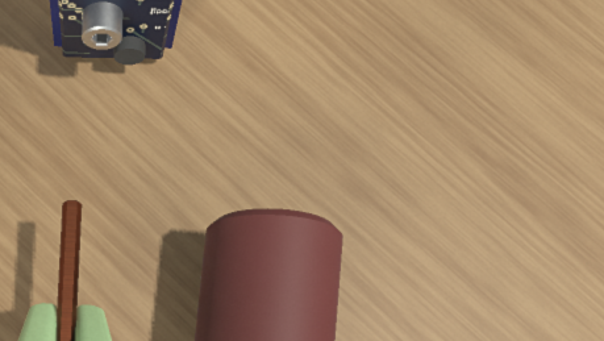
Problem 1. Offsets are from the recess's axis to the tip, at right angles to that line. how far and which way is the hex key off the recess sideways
5.0 mm left
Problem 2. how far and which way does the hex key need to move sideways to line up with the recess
5.0 mm right
